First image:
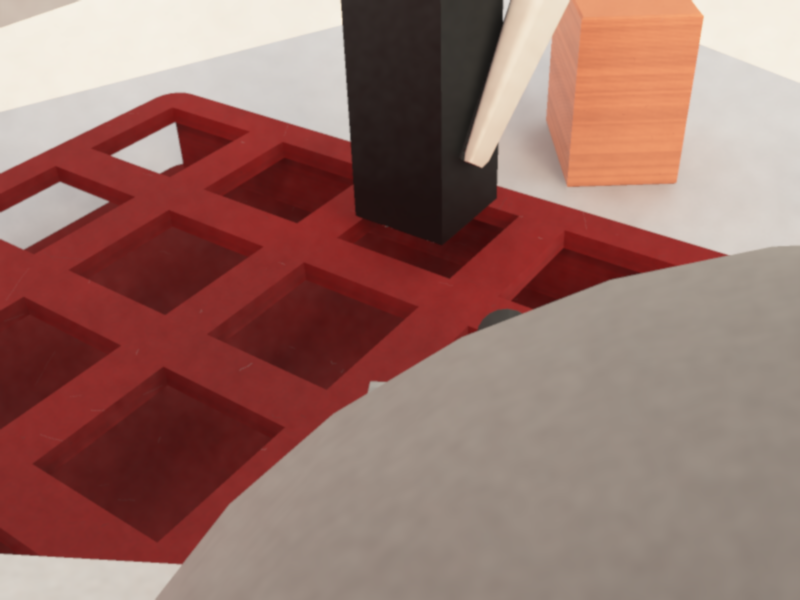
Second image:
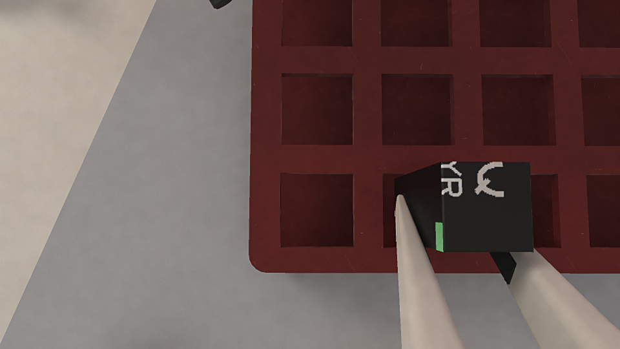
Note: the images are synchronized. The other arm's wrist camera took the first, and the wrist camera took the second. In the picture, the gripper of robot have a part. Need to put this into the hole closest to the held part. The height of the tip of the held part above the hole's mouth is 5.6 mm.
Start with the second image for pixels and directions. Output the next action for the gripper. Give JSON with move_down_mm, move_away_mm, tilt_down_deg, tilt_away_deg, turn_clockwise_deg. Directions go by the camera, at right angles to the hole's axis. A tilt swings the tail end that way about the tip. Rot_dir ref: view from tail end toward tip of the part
{"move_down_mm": 1.1, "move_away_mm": 0.1, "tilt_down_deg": 0, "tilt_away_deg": 0, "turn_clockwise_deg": 0}
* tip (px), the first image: (426, 208)
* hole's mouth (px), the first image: (429, 226)
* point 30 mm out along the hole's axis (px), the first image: (427, 109)
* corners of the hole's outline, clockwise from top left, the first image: (336, 237), (411, 182), (519, 215), (449, 278)
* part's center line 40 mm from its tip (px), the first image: (424, 41)
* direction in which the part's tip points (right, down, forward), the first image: [0.03, 0.80, 0.60]
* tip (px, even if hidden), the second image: (423, 207)
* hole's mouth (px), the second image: (420, 210)
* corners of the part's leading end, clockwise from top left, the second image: (395, 179), (450, 180), (452, 236), (395, 236)
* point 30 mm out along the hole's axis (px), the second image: (443, 210)
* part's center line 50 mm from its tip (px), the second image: (473, 206)
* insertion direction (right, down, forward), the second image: [0.00, 0.08, 1.00]
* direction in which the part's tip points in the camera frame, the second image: [-0.01, 0.09, 1.00]
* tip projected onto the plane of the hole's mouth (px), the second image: (419, 207)
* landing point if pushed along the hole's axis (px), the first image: (427, 228)
